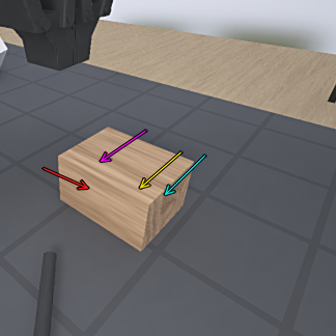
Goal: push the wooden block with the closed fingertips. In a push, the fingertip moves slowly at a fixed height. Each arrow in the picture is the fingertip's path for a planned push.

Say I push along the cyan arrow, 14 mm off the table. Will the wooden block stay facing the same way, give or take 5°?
No
